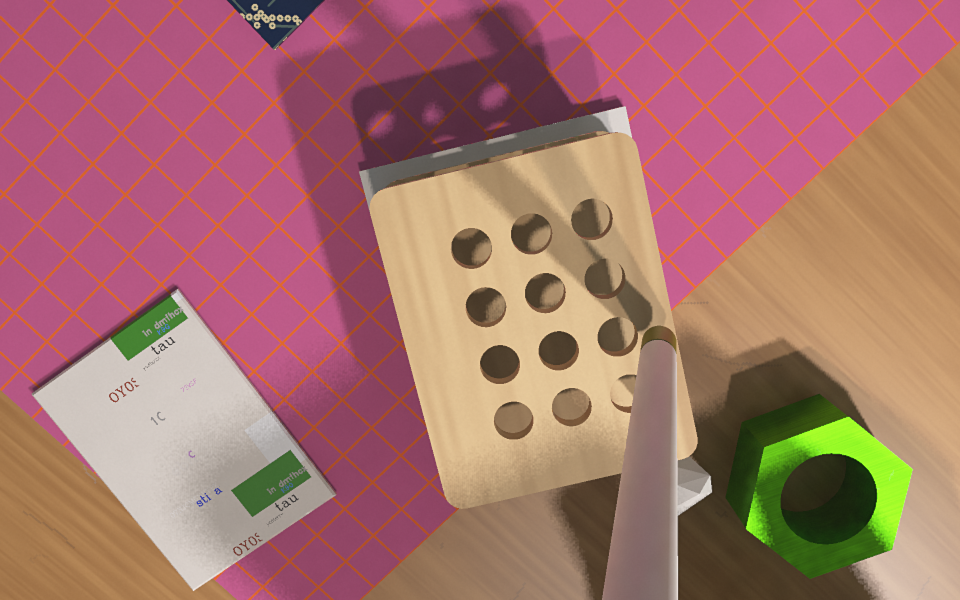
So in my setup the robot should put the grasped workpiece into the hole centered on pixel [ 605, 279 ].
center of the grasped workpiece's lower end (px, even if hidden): (659, 341)
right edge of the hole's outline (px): (625, 278)
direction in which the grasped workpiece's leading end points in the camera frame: [0.20, -0.19, 0.96]
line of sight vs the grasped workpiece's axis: 13°
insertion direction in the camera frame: [0.00, -0.19, 0.98]
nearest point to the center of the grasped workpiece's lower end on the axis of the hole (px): (608, 282)
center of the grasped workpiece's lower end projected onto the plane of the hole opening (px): (654, 336)
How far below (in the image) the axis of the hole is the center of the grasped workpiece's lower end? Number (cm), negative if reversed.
1.33
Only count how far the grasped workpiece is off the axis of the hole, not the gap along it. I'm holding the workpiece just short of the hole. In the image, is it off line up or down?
down
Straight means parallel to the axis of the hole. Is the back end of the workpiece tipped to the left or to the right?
left
